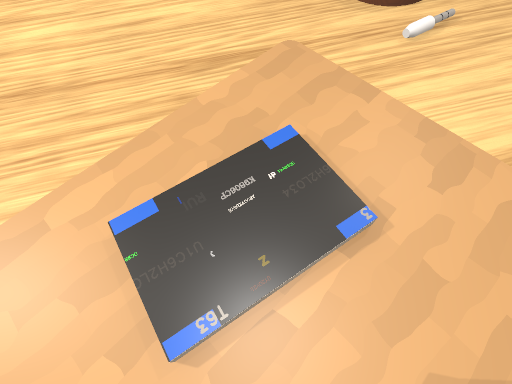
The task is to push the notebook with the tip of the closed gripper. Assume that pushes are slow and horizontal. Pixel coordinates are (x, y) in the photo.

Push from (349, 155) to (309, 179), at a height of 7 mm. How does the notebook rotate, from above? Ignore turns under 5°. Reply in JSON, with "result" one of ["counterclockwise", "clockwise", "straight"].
{"result": "straight"}
